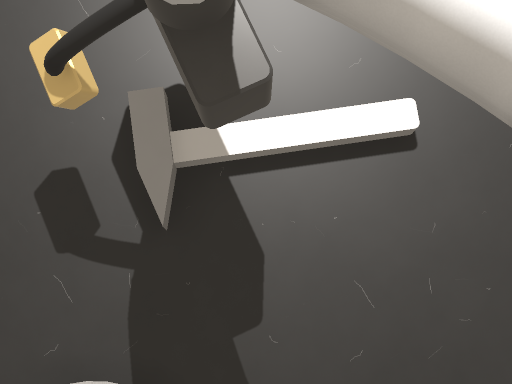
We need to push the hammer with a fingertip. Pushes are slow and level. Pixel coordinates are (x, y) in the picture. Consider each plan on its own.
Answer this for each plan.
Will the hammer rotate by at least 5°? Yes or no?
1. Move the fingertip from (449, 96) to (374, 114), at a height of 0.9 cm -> No
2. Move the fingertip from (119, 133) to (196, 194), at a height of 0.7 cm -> Yes
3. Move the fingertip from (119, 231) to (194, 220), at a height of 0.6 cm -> Yes
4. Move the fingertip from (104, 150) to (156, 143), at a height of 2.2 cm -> No
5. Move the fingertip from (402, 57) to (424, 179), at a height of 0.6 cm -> Yes
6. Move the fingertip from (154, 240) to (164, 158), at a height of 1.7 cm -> Yes
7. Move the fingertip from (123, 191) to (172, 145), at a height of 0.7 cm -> No
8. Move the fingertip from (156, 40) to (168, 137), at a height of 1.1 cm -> No
